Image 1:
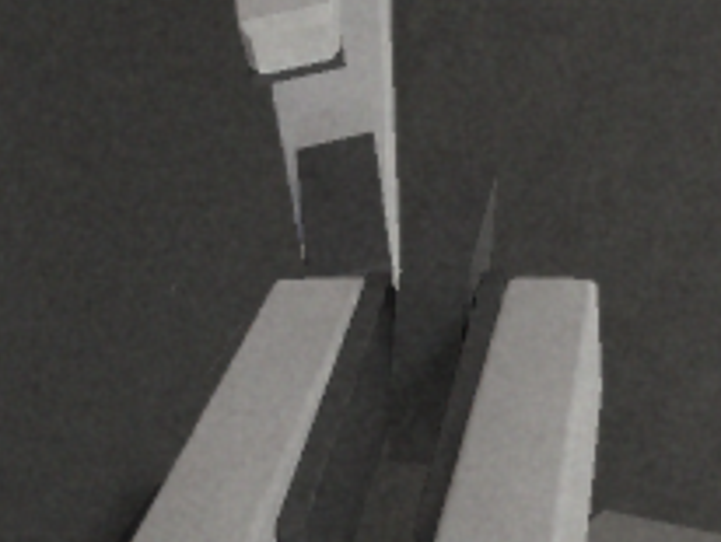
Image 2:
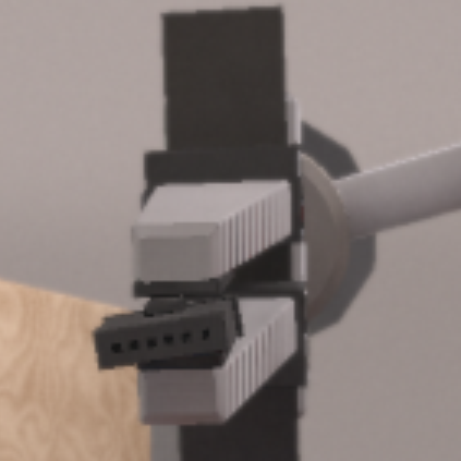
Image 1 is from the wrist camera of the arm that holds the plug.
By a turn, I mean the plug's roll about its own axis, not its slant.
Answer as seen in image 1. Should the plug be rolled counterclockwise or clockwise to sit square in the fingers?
Counterclockwise
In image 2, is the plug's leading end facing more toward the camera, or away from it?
Toward
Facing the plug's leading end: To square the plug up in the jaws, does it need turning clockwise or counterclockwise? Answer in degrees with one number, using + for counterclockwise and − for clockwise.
-7
